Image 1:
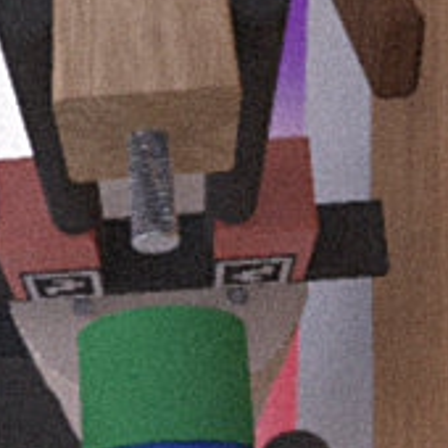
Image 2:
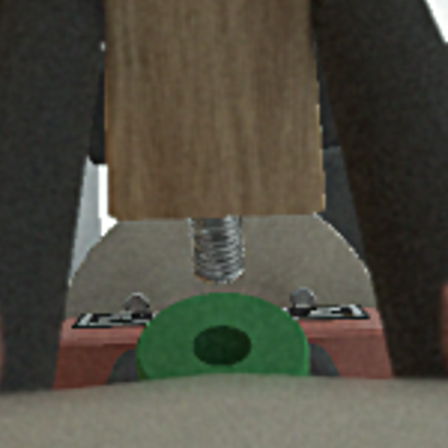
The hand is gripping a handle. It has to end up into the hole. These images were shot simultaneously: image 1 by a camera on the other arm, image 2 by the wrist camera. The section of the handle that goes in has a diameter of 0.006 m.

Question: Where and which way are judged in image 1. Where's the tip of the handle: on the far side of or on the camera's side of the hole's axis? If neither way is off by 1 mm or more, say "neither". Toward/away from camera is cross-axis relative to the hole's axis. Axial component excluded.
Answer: Far side

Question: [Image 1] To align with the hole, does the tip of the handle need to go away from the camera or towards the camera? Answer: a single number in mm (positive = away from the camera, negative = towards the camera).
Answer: -1.7
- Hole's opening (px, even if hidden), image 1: [161, 331]
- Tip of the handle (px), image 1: [156, 244]
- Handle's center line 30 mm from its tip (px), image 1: [142, 30]
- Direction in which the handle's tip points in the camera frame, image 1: [0.06, 0.97, -0.22]
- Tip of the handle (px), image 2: [218, 269]
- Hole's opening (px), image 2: [221, 345]
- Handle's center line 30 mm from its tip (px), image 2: [208, 31]
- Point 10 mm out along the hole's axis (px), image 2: [218, 274]
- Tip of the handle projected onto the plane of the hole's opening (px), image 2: [221, 355]
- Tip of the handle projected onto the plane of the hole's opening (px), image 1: [161, 335]
